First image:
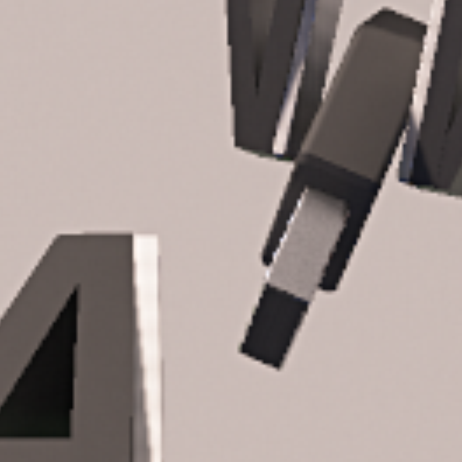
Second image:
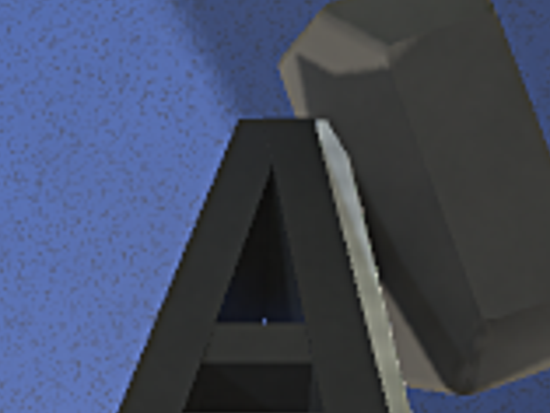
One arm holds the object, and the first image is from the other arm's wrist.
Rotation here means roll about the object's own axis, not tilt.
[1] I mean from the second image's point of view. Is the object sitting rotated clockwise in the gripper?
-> no

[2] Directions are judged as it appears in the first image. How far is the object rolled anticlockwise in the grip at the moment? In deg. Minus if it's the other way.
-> -19

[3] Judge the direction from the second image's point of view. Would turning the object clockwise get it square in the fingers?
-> yes

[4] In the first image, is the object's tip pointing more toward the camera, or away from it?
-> toward

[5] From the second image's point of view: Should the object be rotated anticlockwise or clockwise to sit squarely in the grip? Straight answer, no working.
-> clockwise
